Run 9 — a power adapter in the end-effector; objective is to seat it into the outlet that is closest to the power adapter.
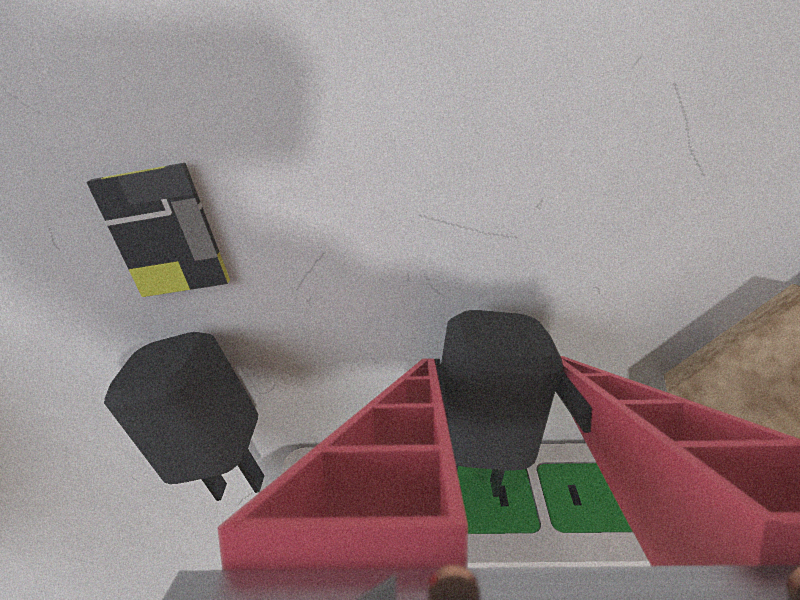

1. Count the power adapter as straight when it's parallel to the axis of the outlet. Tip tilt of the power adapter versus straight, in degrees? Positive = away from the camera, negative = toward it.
-5°
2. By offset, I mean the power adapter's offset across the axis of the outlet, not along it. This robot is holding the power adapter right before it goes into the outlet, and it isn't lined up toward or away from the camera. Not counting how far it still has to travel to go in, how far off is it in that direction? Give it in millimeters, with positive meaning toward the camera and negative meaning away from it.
-0.8 mm
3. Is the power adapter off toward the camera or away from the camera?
away from the camera
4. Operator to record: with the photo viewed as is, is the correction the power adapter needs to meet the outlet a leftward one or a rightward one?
Rightward
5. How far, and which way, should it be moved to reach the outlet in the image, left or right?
2.6 mm right
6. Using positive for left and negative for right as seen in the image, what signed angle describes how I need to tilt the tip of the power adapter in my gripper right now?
-6°
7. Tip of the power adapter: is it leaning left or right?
Left.
